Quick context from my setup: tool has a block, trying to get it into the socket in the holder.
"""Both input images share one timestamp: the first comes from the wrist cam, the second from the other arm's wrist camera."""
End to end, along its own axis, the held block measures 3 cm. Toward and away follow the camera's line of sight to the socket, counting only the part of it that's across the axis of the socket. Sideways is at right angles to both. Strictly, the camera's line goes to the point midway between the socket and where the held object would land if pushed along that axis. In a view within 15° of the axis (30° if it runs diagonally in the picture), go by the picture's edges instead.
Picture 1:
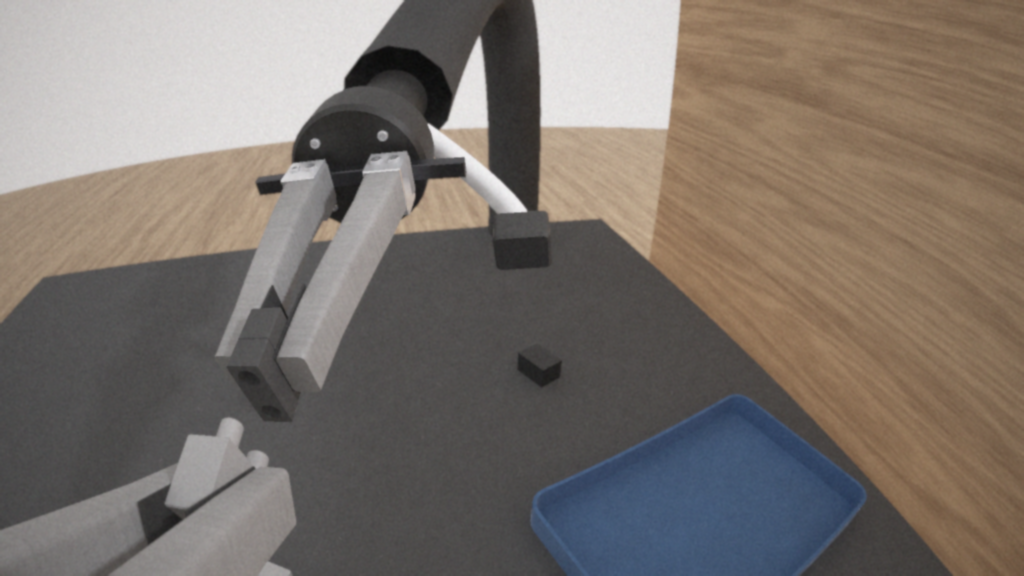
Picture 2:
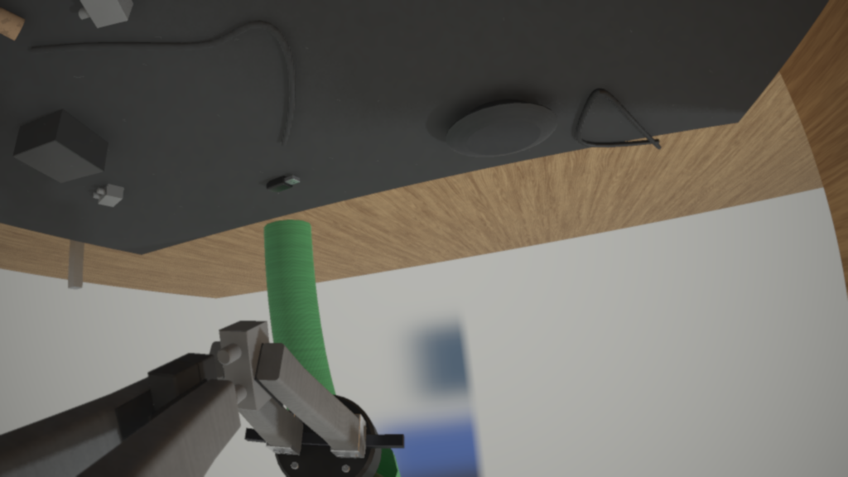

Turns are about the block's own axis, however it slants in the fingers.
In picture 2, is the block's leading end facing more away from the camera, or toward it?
toward
